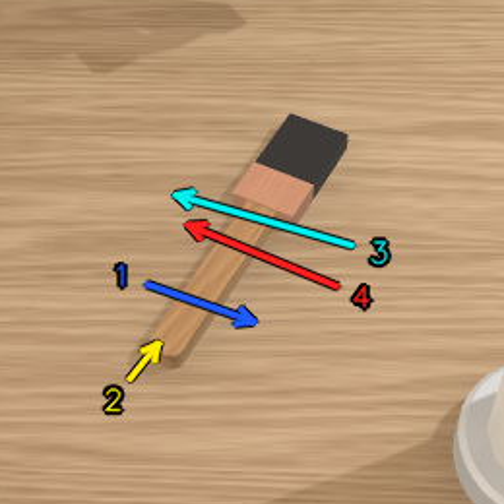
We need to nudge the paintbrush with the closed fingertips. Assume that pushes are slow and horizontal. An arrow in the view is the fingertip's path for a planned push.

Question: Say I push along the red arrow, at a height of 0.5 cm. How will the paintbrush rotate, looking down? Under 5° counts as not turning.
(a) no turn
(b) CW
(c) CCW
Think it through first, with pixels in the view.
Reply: The push goes from [337, 286] to [188, 225].
In the view, it goes mostly left.
The center of mass is at [258, 217].
The push's line passes below the center of mass.
Pushing left, below the center of mass, turns it clockwise.
Answer: b
